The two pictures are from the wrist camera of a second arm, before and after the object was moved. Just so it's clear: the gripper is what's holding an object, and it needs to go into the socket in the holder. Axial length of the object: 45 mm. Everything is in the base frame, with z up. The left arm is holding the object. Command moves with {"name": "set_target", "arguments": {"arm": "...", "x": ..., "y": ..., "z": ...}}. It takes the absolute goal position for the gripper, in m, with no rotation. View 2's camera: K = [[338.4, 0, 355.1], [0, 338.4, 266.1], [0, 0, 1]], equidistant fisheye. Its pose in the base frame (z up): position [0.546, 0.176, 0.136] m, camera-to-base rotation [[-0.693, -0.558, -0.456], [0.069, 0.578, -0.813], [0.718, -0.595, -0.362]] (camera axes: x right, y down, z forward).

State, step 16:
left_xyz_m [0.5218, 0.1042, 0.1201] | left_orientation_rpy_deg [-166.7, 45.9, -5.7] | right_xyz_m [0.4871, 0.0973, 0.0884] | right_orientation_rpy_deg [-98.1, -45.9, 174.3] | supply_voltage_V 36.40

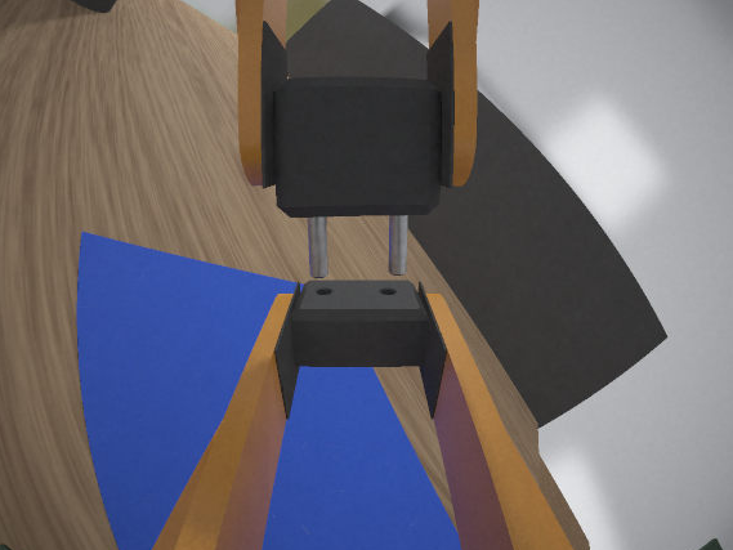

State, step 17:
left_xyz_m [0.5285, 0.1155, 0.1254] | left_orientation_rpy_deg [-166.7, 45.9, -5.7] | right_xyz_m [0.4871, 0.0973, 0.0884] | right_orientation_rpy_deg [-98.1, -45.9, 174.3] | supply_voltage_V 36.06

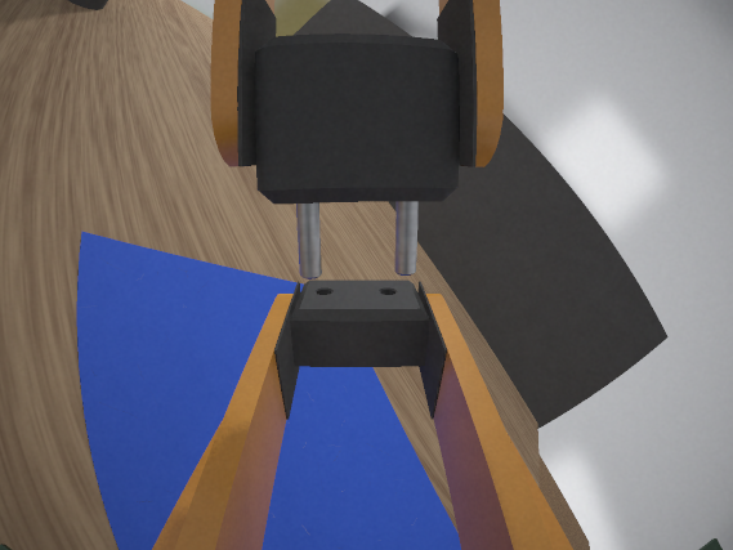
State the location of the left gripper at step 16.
[0.5218, 0.1042, 0.1201]
